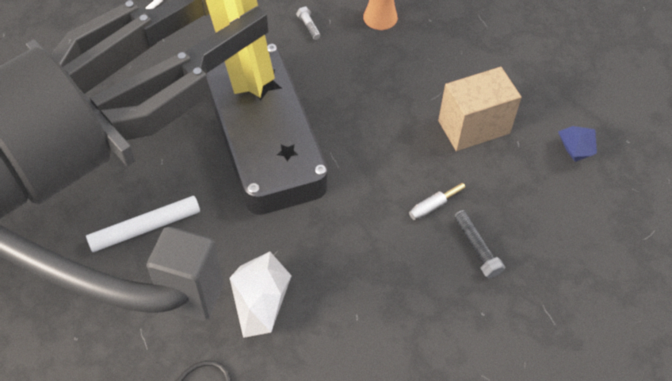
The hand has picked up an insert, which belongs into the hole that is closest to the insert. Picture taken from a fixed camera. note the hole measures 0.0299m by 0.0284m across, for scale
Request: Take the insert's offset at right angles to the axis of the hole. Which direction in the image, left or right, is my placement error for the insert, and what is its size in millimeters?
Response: Left, 5.8 mm
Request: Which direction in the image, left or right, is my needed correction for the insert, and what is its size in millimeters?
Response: Right, 5.8 mm
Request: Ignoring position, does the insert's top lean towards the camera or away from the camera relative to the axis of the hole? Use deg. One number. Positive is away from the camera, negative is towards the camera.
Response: -1
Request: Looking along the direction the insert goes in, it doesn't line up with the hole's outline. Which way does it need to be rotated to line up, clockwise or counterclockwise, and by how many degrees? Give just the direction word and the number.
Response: clockwise 22
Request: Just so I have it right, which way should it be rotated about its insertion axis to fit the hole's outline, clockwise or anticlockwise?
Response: Clockwise
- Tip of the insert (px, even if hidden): [252, 82]
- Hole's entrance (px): [261, 83]
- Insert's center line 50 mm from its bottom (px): [239, 33]
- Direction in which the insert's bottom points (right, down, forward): [0.08, 0.51, 0.86]
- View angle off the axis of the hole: 40 deg
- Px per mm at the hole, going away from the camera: 1.1
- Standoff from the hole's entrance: 3.0 mm
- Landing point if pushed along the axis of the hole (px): [252, 85]
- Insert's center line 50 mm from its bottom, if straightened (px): [247, 30]
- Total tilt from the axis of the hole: 6 deg
